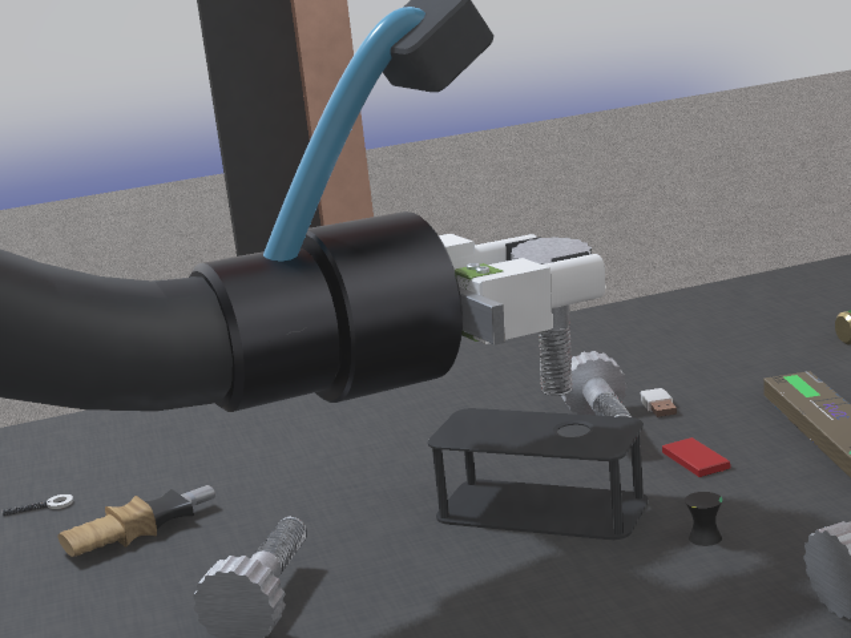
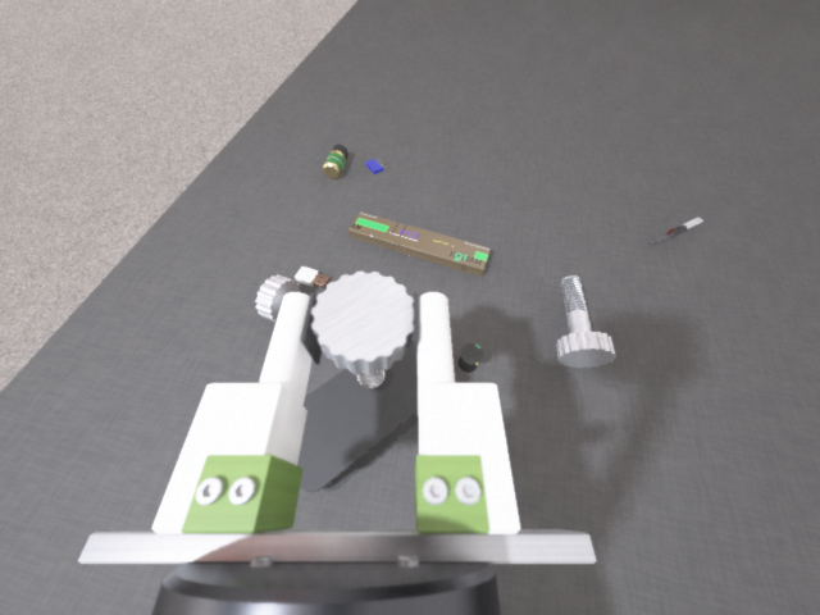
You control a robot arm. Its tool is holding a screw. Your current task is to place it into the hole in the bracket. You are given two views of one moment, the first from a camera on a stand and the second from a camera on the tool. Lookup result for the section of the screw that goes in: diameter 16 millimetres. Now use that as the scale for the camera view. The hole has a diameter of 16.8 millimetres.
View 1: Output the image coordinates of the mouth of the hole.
(573, 428)

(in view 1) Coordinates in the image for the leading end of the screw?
(556, 389)

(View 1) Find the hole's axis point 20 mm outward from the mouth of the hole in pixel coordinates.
(570, 391)

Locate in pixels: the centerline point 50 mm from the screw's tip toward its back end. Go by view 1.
(553, 296)

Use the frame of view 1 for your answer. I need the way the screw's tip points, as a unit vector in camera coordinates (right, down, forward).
[0.07, 0.92, 0.38]

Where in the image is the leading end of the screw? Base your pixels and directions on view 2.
(371, 375)

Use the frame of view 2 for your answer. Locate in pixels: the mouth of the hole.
(379, 377)

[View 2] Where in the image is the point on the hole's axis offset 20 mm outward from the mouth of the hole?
(376, 366)

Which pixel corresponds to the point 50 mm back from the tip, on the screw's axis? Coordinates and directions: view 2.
(367, 339)

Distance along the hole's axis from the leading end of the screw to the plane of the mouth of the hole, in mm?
22.0 mm

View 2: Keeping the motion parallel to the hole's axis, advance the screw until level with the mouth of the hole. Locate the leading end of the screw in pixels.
(374, 386)

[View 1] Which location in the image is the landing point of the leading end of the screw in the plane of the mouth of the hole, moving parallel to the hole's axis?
(560, 430)

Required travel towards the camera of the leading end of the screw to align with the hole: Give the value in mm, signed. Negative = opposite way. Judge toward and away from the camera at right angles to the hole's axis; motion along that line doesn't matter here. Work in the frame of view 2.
-4.9

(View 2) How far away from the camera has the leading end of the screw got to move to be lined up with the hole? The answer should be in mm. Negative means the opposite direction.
+4.9

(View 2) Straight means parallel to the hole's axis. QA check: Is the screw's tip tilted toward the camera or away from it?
The tip is tilted 2° away from the camera.

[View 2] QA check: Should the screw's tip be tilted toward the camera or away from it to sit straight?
The tip should be tilted 2° toward the camera.

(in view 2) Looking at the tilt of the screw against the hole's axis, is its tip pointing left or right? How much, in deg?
left, 4 deg

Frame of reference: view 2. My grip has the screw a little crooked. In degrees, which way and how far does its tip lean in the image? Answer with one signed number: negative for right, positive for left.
4°

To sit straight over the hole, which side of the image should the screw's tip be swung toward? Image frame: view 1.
Right
